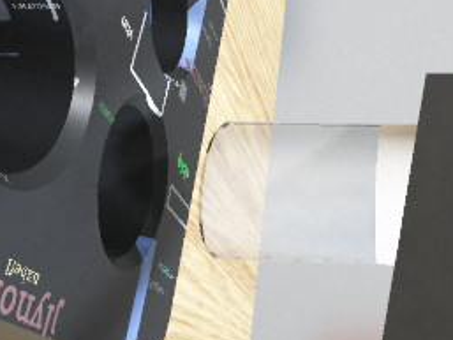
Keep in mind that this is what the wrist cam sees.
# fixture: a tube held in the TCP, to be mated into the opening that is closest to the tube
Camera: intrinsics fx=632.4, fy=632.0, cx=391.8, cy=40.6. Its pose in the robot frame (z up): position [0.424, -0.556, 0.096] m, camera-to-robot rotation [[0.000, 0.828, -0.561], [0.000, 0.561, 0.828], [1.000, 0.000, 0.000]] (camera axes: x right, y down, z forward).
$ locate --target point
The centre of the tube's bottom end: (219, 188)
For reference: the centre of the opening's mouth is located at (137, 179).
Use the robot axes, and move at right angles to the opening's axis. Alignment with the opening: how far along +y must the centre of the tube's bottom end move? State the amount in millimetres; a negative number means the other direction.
-6.4
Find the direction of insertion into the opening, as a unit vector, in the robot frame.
[0.00, 0.00, -1.00]
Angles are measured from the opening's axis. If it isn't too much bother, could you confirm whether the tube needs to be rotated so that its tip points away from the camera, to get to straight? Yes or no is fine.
No
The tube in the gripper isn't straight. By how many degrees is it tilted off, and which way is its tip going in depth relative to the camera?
2°, tip away from the camera
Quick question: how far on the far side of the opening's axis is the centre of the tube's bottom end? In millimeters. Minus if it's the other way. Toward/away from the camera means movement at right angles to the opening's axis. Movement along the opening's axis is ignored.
+6.2
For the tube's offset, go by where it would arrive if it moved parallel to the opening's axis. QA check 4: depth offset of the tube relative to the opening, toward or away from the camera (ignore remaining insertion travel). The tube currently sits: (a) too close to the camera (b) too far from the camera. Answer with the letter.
b
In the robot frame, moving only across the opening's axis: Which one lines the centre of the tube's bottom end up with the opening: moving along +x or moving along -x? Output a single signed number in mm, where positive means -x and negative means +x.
-0.9
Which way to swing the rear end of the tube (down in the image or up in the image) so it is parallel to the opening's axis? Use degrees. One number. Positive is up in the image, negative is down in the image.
+1
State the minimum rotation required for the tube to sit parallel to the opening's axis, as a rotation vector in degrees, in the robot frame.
[-2, -2, 0]
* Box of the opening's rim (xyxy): [103, 105, 164, 257]
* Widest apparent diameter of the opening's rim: 154 px
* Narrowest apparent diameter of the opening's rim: 59 px
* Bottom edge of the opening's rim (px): (130, 257)
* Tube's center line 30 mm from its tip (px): (388, 192)
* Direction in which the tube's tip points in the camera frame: [-1.00, -0.01, 0.05]
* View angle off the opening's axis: 69 deg
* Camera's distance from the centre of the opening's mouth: 11.7 cm
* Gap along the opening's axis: 12.2 mm
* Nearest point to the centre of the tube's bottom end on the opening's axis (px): (210, 179)
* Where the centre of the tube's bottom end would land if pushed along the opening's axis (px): (150, 188)
